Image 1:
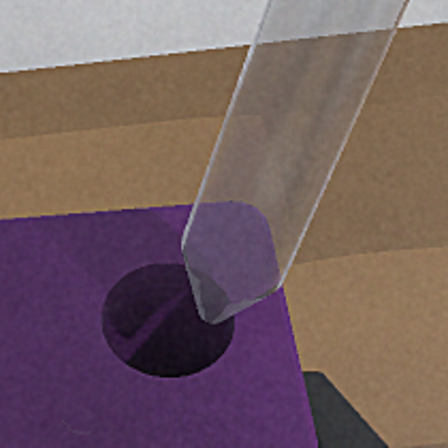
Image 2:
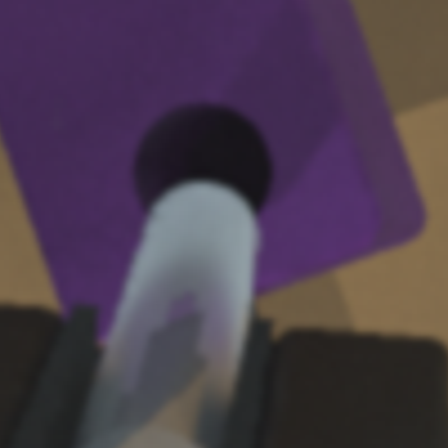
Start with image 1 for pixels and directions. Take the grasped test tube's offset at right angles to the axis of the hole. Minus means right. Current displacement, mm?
-3.4 mm

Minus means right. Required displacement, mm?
3.4 mm

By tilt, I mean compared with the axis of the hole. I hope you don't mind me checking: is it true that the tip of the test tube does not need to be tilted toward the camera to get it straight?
Yes

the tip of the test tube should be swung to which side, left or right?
right

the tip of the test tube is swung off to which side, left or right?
left

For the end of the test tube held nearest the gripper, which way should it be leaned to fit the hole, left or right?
left
